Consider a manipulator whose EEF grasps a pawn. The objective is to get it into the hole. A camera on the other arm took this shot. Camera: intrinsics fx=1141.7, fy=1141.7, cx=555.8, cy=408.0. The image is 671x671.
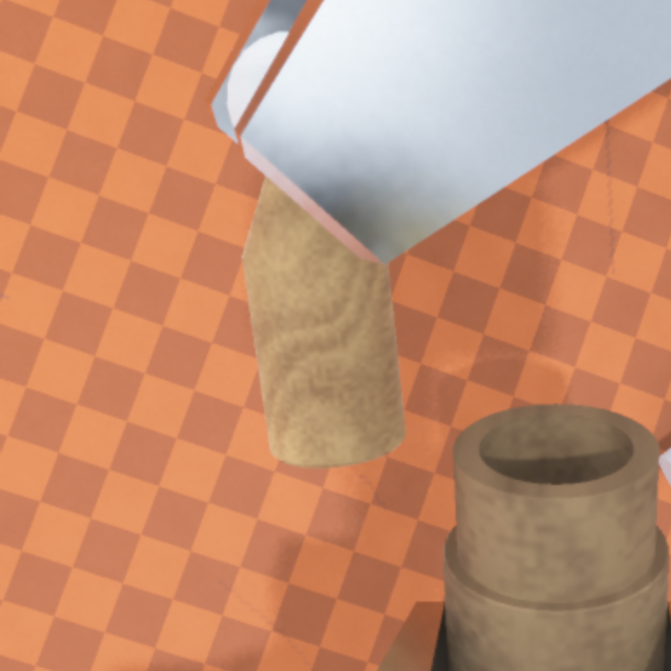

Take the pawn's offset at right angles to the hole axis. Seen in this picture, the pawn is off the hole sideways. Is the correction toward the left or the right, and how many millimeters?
Toward the right, 21.0 mm

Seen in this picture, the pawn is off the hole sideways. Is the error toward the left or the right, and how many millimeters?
Toward the left, 21.0 mm

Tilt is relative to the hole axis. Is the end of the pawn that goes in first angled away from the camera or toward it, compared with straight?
toward

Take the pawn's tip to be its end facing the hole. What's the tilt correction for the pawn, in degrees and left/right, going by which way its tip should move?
3° left

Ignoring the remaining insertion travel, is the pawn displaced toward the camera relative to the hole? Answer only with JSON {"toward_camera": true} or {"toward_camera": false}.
{"toward_camera": true}

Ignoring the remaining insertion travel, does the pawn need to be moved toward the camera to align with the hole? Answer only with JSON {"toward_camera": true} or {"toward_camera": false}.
{"toward_camera": false}
